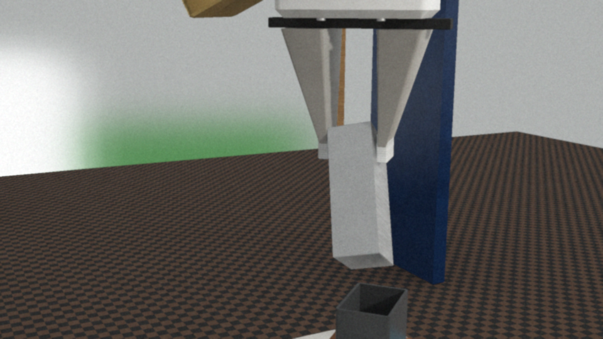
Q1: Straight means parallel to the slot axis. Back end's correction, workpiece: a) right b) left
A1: a

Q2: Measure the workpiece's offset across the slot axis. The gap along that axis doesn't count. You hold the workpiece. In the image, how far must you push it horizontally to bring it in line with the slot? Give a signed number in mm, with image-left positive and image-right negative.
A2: -5.7 mm

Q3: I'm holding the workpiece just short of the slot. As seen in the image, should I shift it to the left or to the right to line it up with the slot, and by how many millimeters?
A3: To the right, 5.7 mm

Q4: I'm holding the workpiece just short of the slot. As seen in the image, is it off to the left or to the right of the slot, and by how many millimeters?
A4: To the left, 5.7 mm

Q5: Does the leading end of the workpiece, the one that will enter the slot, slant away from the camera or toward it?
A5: toward

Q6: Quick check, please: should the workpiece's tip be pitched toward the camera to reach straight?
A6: No

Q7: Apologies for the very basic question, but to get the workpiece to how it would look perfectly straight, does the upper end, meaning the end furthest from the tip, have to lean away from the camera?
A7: No
